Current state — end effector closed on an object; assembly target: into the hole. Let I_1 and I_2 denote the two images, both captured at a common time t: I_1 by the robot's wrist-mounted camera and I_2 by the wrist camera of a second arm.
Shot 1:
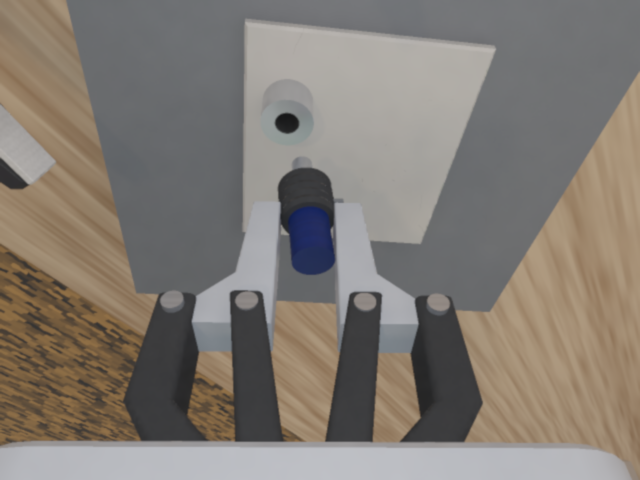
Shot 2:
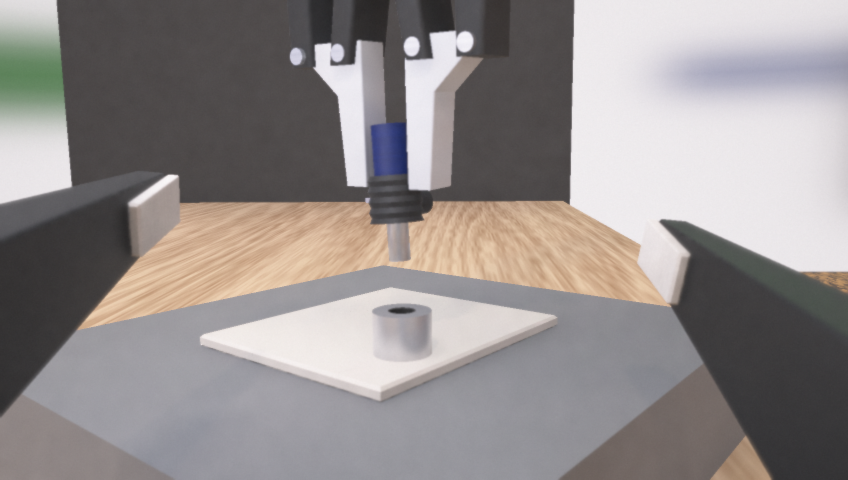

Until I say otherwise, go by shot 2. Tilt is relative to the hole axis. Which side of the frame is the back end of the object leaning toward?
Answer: Left
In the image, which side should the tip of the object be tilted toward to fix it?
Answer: Left
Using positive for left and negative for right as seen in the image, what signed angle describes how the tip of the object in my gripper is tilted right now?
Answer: -3°
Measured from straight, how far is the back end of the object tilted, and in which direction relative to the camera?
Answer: 3°, away from the camera
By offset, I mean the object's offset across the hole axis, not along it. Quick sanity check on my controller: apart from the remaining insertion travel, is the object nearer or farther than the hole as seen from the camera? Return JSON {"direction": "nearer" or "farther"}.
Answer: {"direction": "farther"}
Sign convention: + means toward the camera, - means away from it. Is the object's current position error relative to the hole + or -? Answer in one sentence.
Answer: The error is -.
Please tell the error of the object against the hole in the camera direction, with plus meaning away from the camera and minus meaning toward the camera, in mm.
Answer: +7.0 mm
